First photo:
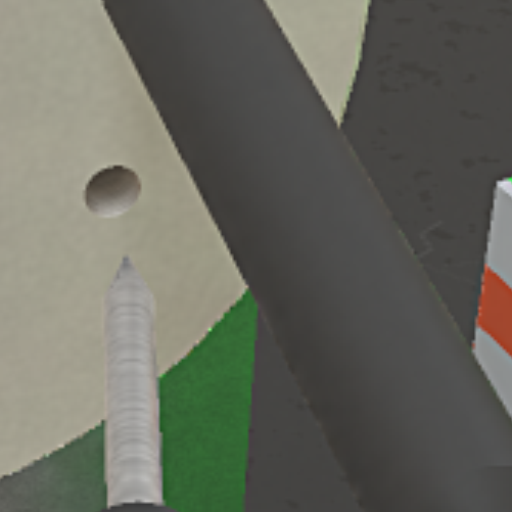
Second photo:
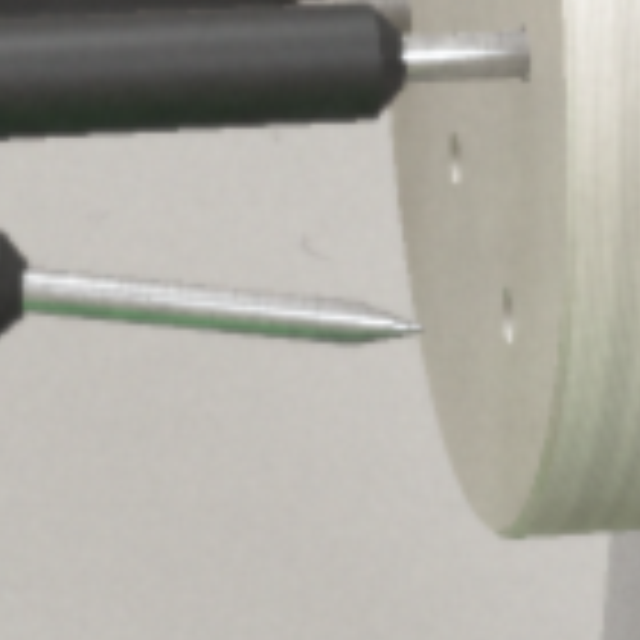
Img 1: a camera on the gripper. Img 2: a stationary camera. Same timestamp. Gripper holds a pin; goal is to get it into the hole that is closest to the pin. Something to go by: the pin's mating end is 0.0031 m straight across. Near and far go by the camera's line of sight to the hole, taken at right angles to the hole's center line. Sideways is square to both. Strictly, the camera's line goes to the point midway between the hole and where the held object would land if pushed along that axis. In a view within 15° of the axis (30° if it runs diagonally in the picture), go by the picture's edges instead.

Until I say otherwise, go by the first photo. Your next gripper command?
Tilt the pin's rear end 13° to the right and 7° further from the camera, pivoting on its tip. Move the pin 0.9 mm to the right and 0.8 mm nearer to the camera. Then guide it straight in.
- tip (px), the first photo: [126, 258]
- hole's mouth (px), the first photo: [112, 191]
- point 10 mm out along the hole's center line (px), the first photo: [156, 284]
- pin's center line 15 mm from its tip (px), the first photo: [131, 407]
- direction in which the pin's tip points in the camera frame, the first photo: [0.00, -0.71, 0.70]
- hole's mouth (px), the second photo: [508, 315]
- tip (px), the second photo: [424, 329]
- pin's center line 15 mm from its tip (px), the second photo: [197, 307]
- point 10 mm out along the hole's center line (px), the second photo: [358, 324]
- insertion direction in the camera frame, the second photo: [0.98, -0.07, 0.20]
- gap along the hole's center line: 5.5 mm
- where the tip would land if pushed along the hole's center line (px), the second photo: [505, 324]
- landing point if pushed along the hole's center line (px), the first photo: [103, 208]
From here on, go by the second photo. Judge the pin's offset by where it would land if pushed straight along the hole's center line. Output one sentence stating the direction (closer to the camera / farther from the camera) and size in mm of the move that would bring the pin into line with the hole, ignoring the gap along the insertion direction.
Move it 1.1 mm closer to the camera.
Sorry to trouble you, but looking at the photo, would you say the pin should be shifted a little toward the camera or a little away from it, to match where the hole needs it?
toward
